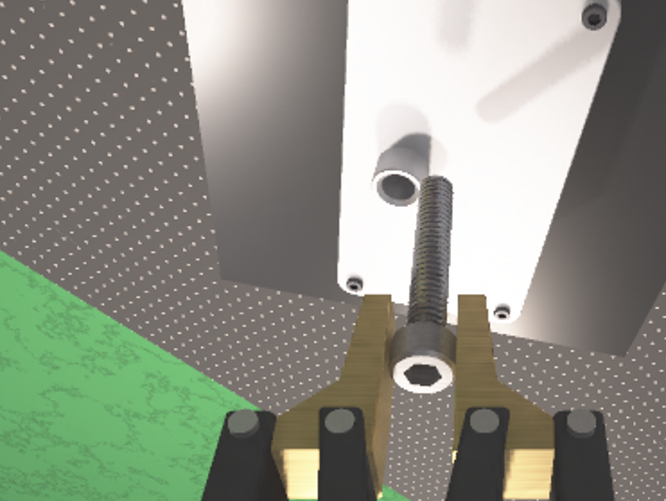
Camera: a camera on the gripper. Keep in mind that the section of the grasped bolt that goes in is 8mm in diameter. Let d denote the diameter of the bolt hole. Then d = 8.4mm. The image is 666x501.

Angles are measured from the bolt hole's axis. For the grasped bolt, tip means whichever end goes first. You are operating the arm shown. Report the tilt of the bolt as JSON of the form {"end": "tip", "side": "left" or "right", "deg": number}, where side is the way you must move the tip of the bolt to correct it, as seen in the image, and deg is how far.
{"end": "tip", "side": "right", "deg": 5}

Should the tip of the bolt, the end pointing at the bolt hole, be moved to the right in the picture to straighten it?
Yes

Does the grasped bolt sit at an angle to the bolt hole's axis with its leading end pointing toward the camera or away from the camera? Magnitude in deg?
5 deg away

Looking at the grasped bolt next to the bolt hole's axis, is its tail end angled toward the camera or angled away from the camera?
toward

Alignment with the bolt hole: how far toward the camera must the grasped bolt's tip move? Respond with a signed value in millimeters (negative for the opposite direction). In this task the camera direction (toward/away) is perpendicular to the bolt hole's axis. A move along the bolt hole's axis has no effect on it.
-11.4

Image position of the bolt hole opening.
(397, 190)

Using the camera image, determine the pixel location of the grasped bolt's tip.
(436, 187)

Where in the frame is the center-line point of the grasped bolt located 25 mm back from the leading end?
(431, 263)

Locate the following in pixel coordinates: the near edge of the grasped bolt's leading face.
(440, 174)

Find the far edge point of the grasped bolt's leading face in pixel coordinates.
(433, 200)

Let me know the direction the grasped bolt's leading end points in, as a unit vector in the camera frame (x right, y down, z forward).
[0.00, -0.73, 0.69]

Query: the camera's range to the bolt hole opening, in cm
19.2 cm

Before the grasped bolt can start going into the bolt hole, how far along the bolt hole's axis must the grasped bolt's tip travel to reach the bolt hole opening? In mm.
8.1 mm

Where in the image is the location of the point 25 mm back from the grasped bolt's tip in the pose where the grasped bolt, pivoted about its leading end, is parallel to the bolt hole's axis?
(419, 268)

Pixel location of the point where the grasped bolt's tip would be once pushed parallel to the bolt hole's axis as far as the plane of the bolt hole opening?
(441, 165)
